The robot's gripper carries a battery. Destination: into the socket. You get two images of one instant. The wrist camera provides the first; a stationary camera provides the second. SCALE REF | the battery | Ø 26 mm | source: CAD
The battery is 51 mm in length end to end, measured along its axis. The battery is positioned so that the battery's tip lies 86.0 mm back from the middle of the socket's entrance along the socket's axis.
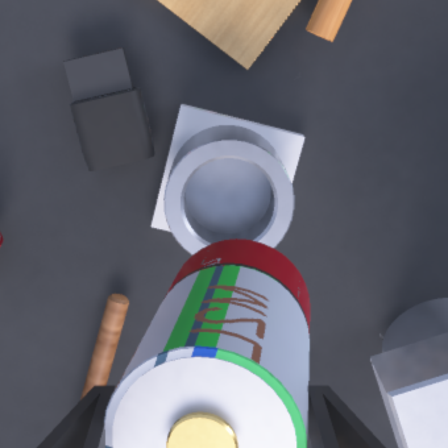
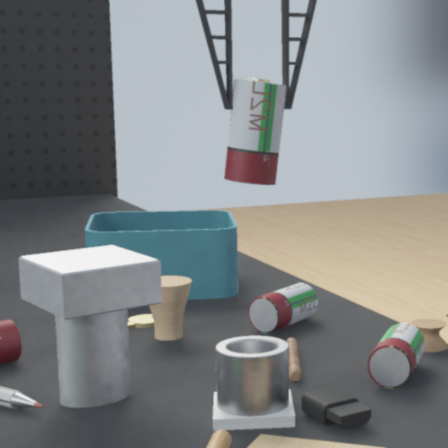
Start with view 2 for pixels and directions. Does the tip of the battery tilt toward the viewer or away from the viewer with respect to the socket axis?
toward
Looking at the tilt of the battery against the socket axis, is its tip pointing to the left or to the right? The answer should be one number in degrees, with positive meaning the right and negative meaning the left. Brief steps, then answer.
Tip at (249, 182)
50 mm back along its center line: (260, 82)
If it were straight, that would be at (248, 81)
The difference has a component of 12.2 px to the right
At about 2.04 px/mm, that's 12.2 / 2.04 = 6.0 mm
Its back end leans asin(6.0 / 50) = 7° that way, so its tip points to the left
Answer: -7
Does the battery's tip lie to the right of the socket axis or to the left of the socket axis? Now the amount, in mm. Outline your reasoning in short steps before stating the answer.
Tip at (249, 182), socket at (252, 345)
Gap along the axis ≈ 86.0 mm
Pushed straight in, it lands at (252, 345)
Its miss has a component of 0.2 px to the left
Scale that way ≈ 1.93 px/mm
Offset = 0.2 / 1.93 = 0.1 mm
Answer: 0.1 mm left
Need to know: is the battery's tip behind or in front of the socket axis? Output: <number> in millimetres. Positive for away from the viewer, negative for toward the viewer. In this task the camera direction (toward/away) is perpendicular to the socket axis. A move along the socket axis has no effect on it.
0.0
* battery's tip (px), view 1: (239, 305)
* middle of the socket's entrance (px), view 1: (229, 203)
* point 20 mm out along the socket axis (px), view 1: (230, 220)
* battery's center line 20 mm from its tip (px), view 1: (228, 348)
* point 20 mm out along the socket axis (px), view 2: (251, 308)
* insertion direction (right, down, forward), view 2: [-0.01, 0.98, 0.20]
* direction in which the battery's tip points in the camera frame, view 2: [-0.13, 0.98, 0.15]
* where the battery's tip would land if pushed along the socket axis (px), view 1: (229, 203)
